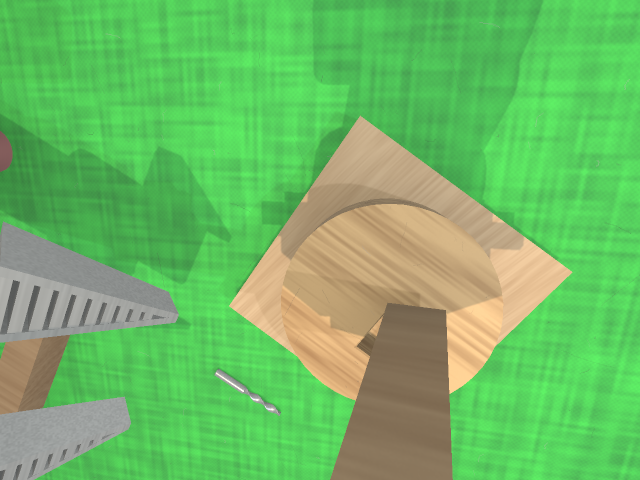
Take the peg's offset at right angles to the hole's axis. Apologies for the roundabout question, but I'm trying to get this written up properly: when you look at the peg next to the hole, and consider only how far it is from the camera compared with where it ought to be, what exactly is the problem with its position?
It's too close to the camera
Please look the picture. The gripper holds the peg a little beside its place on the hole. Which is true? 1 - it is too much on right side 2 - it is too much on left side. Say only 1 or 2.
1
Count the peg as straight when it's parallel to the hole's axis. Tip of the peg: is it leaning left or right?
Right.
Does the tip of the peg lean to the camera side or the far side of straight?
It leans to the camera side, by 2°.
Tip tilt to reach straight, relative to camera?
2° away from the camera.
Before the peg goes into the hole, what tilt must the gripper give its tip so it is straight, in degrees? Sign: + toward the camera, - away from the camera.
-2°
